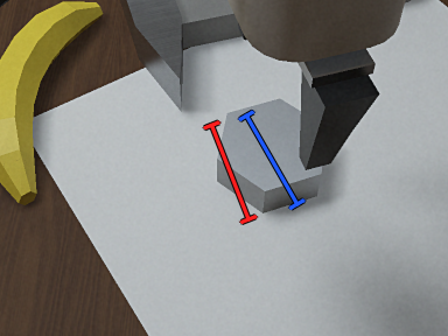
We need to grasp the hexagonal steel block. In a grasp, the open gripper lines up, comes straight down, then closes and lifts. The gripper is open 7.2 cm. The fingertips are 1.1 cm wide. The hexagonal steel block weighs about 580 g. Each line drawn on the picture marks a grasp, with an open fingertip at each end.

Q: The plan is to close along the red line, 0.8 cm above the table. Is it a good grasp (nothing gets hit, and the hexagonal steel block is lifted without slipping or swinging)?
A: No
